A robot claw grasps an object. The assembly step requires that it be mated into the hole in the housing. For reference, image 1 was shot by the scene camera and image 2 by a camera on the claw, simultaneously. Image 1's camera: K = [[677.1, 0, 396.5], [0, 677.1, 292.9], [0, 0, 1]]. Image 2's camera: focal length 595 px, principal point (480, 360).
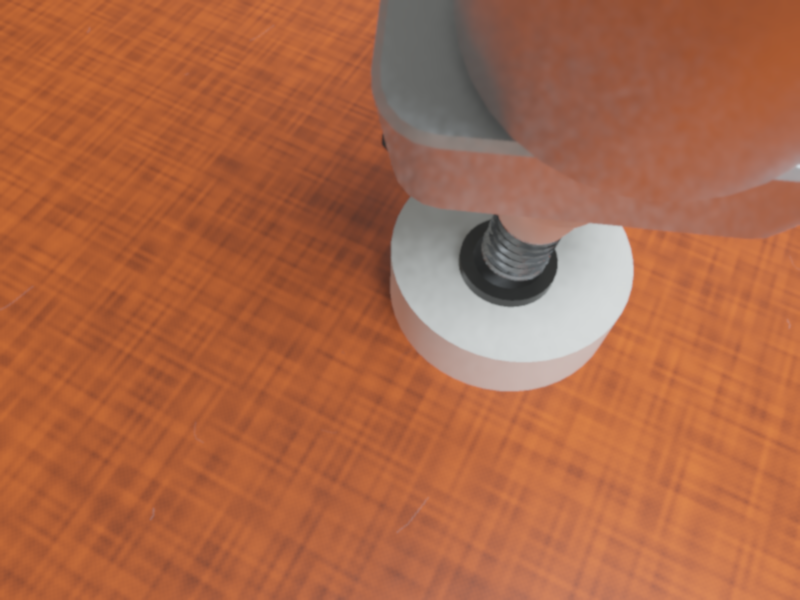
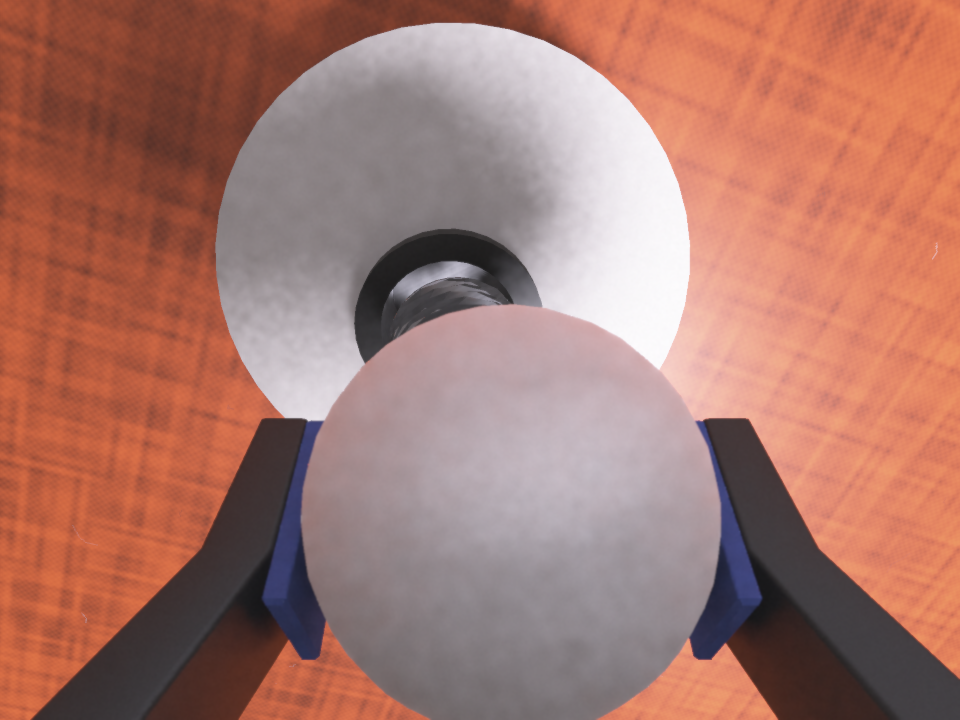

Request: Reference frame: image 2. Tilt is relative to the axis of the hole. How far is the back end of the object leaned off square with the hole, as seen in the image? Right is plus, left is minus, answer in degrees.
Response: 6.0°
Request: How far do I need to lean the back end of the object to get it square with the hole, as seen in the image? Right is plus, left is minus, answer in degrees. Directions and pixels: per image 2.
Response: -6.0°
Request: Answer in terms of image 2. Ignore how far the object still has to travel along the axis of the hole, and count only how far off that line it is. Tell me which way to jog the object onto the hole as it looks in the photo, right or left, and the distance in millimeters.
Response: Left, 1 millimeter
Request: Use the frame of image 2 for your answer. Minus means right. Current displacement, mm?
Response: -1 mm
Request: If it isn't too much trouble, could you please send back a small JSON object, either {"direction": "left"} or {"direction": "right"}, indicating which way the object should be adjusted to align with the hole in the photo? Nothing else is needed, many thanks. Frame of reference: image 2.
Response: {"direction": "left"}
